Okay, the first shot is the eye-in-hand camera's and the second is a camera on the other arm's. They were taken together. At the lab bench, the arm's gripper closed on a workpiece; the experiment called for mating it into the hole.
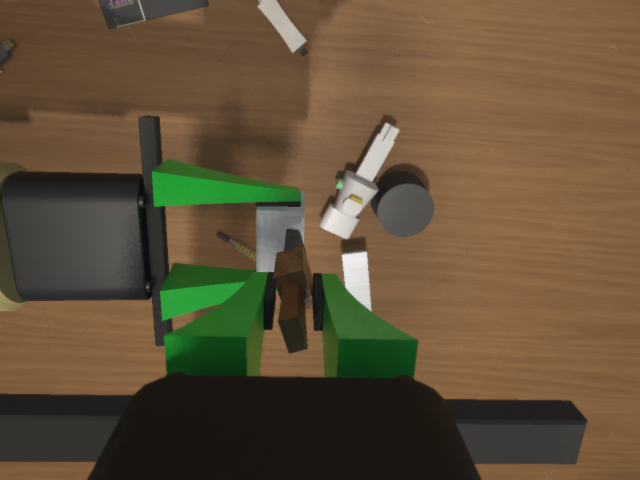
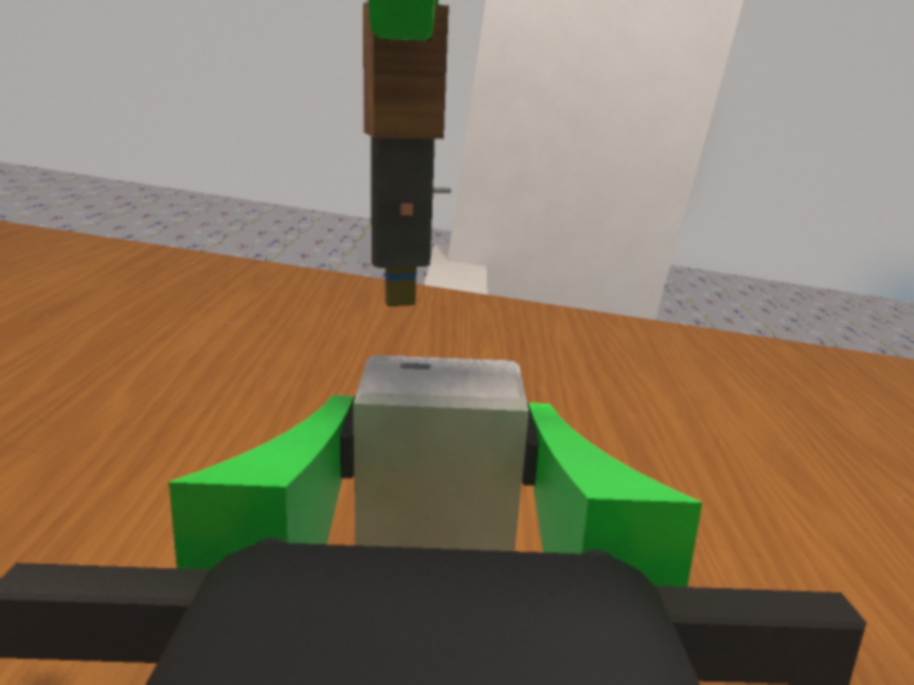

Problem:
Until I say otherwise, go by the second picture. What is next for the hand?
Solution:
Roll the workpiece 18 degrees clockwise, as seen from its rear end. Move the workpiece 3.0 mm right and 2.6 mm towards the camera. Then guide it straight in.
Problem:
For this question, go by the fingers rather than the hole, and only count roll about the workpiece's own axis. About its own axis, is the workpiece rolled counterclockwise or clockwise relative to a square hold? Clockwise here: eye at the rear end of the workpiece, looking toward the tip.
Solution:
Counterclockwise
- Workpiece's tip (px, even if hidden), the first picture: (295, 236)
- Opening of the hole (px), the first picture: (289, 235)
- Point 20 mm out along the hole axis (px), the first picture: (288, 253)
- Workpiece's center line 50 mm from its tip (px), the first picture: (294, 295)
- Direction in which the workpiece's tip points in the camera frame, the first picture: [-0.04, -0.32, 0.95]
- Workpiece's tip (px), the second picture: (400, 304)
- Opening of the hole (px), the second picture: (415, 365)
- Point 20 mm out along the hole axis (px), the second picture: (418, 258)
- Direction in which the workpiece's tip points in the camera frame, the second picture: [-0.05, 0.93, 0.37]
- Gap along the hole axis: 10.9 mm
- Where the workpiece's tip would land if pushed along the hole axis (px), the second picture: (399, 359)
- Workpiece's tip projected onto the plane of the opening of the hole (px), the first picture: (296, 228)
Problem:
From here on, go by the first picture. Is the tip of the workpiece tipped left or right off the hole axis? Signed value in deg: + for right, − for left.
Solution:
0
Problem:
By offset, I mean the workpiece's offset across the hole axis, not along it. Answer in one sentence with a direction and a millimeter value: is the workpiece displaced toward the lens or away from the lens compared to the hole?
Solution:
It is displaced 3.2 mm toward the lens.
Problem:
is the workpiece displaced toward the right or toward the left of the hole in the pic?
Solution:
toward the right
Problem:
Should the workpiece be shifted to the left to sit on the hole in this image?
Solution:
Yes
